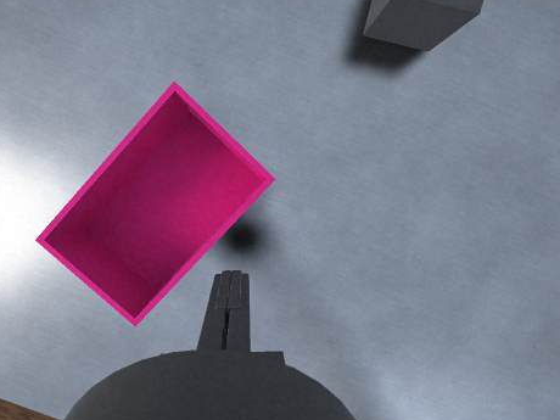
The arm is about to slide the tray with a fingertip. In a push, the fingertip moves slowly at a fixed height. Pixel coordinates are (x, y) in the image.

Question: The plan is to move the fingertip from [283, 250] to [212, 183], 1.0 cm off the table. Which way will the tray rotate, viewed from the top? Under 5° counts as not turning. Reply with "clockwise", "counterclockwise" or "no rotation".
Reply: counterclockwise
